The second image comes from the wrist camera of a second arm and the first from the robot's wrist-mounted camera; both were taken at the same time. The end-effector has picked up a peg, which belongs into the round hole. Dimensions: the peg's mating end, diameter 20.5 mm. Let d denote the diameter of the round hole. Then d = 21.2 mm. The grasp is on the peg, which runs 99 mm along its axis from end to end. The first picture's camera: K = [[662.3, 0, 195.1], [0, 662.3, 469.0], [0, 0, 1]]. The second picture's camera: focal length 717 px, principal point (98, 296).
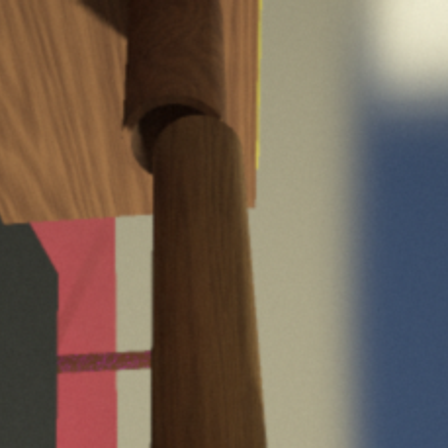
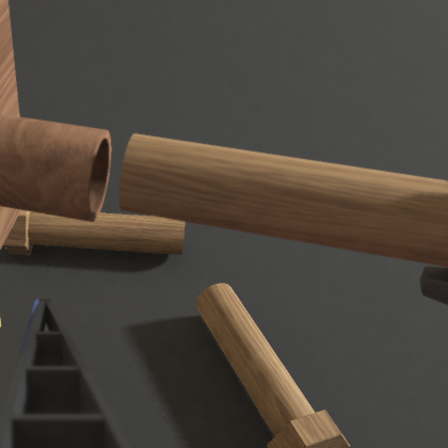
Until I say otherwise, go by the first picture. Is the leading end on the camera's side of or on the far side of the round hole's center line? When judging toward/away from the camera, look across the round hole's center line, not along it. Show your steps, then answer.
The first picture: leading end at (198, 157), round hole at (175, 144)
The second picture: leading end at (128, 172), round hole at (99, 176)
Let g be the gap along the axis, d the offset away from the first picture's camera, and s the offset to the right in the first picture
s ≈ 5.2 mm
In the first picture it looks 2.4 mm out along the axis: 0.61 g + 0.79 d - 0.02 s = 2.4
In the second picture it looks 7.5 mm out along the axis: 0.98 g + 0.17 d - 0.12 s = 7.5
Solving: g = 8.9 mm, d = -3.7 mm
Answer: Camera's side
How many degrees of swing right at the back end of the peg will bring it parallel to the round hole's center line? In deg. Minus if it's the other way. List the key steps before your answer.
Leading end at (198, 157)
50 mm back along its center line: (204, 331)
If it were straight, that would be at (201, 335)
The difference has a component of 2.5 px right
At about 5.16 px/mm, that's 2.5 / 5.16 = 0.5 mm
Its back end leans asin(0.5 / 50) = 1° that way, so its leading end points left
Answer: -1
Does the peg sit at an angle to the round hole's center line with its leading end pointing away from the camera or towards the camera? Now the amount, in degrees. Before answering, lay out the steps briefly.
Leading end at (198, 157)
50 mm back along its center line: (204, 331)
If it were straight, that would be at (201, 335)
The difference has a component of 3.6 px towards the camera
At about 3.22 px/mm, that's 3.6 / 3.22 = 1.1 mm
Its back end leans asin(1.1 / 50) = 1° that way, so its leading end points away from the camera
Answer: Away, 1°
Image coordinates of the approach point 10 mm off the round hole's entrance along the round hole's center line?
(175, 174)
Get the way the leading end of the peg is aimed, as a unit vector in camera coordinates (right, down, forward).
[-0.02, -0.89, 0.46]
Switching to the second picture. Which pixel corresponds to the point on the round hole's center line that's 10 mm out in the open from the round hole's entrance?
(135, 182)
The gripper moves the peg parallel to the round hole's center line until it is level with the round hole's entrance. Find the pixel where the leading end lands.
(96, 167)
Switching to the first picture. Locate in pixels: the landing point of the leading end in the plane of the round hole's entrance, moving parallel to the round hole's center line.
(197, 130)
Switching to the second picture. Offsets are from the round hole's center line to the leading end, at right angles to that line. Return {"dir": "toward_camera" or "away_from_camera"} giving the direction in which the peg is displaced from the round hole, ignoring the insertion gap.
{"dir": "toward_camera"}
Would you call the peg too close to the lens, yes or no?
Yes
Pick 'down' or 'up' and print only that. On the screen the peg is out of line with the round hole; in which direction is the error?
up
